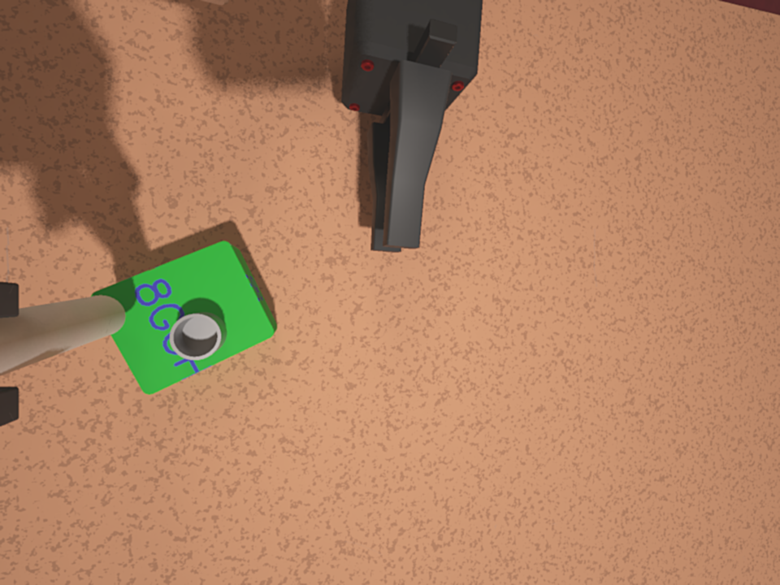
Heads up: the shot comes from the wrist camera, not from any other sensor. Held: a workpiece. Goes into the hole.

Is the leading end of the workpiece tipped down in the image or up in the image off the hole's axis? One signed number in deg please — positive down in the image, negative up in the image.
-5

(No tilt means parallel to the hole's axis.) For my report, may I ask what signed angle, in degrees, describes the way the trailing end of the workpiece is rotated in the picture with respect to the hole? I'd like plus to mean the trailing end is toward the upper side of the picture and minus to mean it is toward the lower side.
-5°

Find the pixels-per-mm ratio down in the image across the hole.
2.3

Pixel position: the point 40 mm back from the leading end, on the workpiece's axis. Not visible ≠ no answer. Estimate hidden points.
(19, 337)

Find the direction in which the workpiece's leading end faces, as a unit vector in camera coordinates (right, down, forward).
[-0.25, -0.09, 0.96]

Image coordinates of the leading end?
(101, 315)

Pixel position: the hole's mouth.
(195, 337)

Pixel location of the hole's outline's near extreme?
(216, 331)

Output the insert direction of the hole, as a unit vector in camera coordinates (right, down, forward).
[-0.25, 0.00, 0.97]

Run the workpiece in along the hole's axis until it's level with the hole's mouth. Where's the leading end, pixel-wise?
(104, 315)

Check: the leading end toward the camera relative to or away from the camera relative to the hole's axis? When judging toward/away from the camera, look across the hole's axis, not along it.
away
